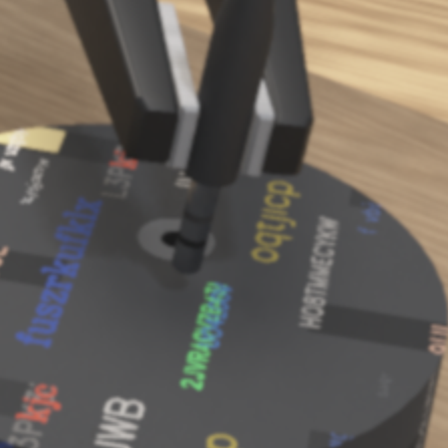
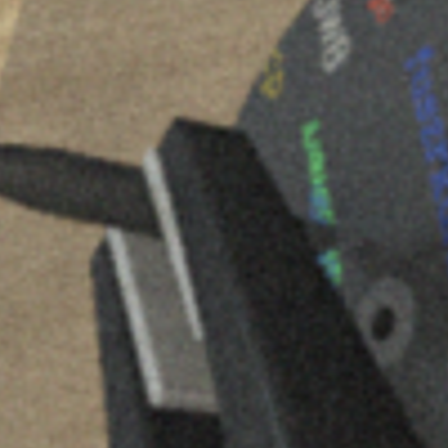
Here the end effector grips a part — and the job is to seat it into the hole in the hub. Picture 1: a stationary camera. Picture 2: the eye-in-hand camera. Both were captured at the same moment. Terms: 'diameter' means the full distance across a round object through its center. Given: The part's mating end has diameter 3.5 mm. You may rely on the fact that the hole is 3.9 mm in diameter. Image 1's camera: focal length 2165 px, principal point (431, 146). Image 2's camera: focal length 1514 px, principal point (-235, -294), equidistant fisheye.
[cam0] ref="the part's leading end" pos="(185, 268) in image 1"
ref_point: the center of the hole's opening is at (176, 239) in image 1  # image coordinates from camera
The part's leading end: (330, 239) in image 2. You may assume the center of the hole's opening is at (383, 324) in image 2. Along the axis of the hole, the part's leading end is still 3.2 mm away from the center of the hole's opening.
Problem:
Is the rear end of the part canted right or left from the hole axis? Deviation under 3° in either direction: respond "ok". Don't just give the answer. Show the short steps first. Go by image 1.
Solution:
Leading end at (185, 268)
30 mm back along its center line: (238, 51)
If it were straight, that would be at (214, 44)
The difference has a component of 24.7 px right
At about 9.09 px/mm, that's 24.7 / 9.09 = 2.7 mm
Its rear end leans asin(2.7 / 30) = 5° that way, so its leading end points left
Answer: right
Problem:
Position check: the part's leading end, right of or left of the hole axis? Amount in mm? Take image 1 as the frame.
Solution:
1.5 mm right
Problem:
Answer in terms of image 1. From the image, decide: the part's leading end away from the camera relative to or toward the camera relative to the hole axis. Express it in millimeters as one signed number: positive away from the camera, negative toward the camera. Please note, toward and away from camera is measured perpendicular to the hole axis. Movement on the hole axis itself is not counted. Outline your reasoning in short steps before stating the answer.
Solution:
Image 1: leading end at (185, 268), hole at (176, 239)
Image 2: leading end at (330, 239), hole at (383, 324)
Let g be the gap along the axis, d the offset away from image 1's camera, and s the offset to the right in image 1
s ≈ 1.5 mm
In image 1 it looks -3.2 mm out along the axis: 0.84 g + 0.54 d = -3.2
In image 2 it looks 7.6 mm out along the axis: 0.77 g - 0.4 d + 0.49 s = 7.6
Solving: g = 3.2 mm, d = -10.9 mm
Answer: -10.9
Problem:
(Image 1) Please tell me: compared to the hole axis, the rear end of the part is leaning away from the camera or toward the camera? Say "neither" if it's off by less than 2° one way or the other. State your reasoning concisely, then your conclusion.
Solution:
If it were straight, the part would be seen about 56° from end-on
It's seen about 55° from end-on
Its rear end leans 56 - 55 = 1° toward the camera, so its leading end points away from the camera
Answer: neither
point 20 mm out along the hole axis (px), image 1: (194, 98)
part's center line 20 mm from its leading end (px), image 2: (162, 205)
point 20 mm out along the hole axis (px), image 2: (223, 289)
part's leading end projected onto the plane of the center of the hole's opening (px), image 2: (353, 245)
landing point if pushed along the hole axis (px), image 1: (182, 290)
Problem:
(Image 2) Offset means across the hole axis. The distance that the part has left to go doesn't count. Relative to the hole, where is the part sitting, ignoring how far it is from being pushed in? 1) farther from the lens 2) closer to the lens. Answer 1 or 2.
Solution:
1
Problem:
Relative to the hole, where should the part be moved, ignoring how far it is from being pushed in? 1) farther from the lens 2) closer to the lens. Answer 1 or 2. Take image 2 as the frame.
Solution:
2
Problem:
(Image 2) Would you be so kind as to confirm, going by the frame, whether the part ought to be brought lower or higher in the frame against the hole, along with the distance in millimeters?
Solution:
Lower, 7.2 mm
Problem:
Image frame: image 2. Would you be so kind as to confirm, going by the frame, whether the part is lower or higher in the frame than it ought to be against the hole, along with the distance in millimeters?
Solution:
Higher, 7.2 mm
